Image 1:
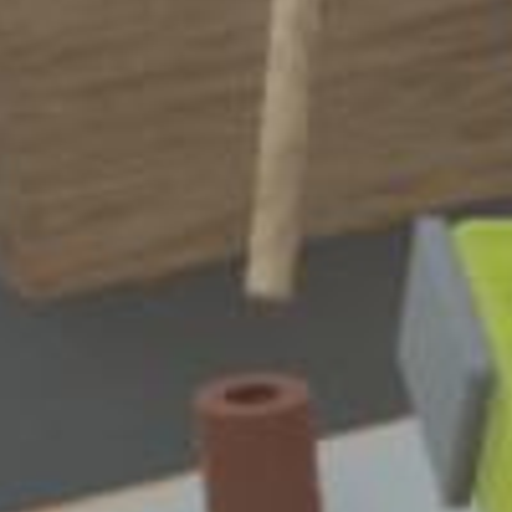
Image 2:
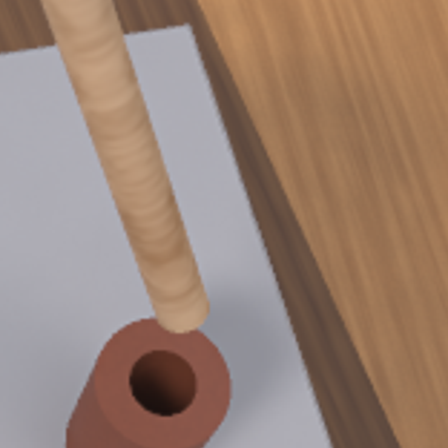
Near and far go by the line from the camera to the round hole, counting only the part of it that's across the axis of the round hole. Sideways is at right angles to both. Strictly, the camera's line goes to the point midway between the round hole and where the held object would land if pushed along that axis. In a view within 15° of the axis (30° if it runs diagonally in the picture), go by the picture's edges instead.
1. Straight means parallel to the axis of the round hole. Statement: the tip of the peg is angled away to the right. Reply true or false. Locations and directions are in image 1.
false

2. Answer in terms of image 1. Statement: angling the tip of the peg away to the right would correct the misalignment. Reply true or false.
true

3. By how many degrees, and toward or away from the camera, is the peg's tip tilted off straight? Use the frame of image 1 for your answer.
26 degrees, toward the camera.

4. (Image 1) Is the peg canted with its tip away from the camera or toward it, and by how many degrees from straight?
Tip toward the camera, 26°

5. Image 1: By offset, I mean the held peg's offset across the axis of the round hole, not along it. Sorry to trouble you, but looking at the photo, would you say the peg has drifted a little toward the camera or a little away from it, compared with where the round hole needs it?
away

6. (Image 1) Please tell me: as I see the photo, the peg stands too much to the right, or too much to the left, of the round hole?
Too much to the right

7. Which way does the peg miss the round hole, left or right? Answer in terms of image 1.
right

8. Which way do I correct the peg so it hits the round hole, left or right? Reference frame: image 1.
left
